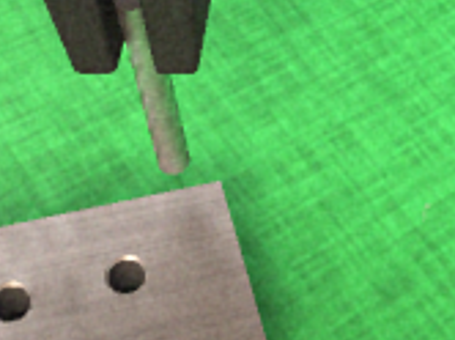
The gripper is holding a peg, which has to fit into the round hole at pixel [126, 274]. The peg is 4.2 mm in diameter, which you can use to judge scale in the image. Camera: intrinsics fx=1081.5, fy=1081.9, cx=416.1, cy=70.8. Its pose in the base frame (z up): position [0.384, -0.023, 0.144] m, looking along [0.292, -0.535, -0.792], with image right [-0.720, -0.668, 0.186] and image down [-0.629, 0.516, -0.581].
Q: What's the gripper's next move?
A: Tilt the peg's back end 9° right and 7° toward the camera, pivoting on its tip. Move the peg 6.3 mm left and 12.0 mm toward the camera. Then slide it straight in.
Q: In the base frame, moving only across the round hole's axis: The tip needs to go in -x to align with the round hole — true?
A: yes
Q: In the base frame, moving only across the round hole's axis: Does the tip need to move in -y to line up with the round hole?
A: no
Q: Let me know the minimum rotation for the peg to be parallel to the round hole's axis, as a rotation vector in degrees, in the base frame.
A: [3, -11, 0]
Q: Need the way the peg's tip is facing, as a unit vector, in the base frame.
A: [-0.19, -0.04, -0.98]
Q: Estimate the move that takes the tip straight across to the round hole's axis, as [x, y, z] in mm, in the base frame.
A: [-5.5, 12.4, 0.0]
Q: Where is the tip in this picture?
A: (174, 161)
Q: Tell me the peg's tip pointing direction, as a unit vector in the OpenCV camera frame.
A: [-0.02, 0.67, 0.75]
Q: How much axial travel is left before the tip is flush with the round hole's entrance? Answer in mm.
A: 8.1 mm
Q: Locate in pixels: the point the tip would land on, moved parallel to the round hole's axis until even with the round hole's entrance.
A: (173, 191)
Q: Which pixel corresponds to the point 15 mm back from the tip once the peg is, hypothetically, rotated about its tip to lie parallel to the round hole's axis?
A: (175, 97)
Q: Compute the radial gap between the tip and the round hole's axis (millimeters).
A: 13.5 mm
